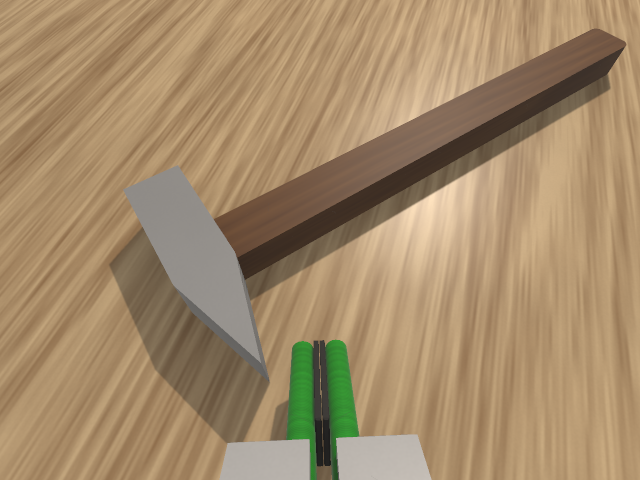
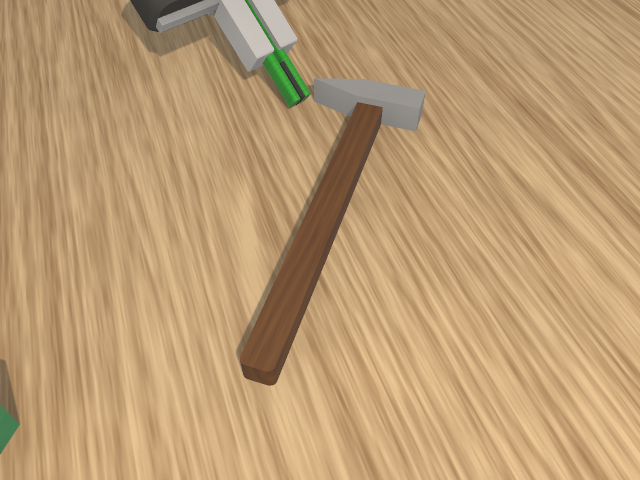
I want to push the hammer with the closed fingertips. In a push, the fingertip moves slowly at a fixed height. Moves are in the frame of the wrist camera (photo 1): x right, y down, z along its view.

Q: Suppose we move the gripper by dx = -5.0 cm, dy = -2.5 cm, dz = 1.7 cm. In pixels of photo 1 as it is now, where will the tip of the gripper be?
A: (178, 274)

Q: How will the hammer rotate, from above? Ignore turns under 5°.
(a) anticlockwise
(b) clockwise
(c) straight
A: b

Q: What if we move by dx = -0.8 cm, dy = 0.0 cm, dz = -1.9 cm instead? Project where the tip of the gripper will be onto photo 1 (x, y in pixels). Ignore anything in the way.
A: (288, 381)

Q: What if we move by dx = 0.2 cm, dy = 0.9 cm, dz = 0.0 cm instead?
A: (327, 390)

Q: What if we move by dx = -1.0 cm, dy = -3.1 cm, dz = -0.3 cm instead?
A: (286, 260)
